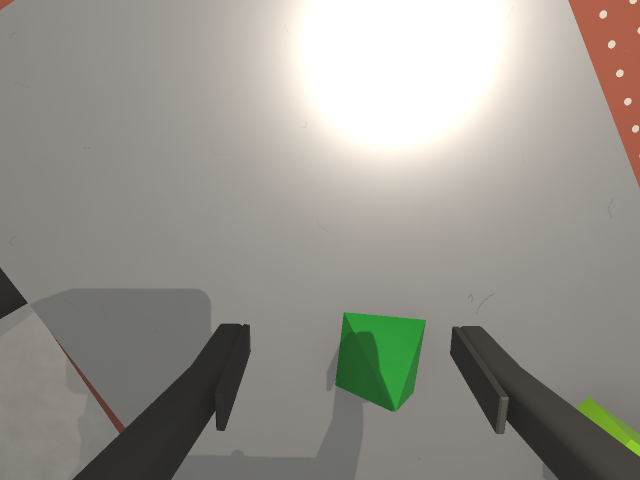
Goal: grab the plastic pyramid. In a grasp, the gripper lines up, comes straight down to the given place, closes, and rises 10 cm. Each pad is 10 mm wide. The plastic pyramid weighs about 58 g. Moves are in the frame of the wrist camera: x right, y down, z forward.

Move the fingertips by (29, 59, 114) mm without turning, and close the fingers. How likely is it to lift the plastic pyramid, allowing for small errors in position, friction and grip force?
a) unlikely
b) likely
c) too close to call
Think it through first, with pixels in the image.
Open fingertips: (329, 391) and (440, 392)
Their height above the table: 36 mm
Way in: clear.
The fingers overlap it by 25 mm from their tips.
Width at the pads: 23 mm
Once gripped, the pads press on it about 25° from head-on.
Weight: about 58 g
Center of mass: (382, 365), 6 mm horizontally from the middle of where it's gripped
The pads can hold that.
Answer: b

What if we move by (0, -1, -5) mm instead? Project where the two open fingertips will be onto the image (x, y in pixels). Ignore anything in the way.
(248, 338) and (455, 340)

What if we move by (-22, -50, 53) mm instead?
(221, 203) and (367, 204)

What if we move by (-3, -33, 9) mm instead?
(246, 240) and (435, 242)

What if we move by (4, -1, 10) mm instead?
(266, 328) and (454, 330)
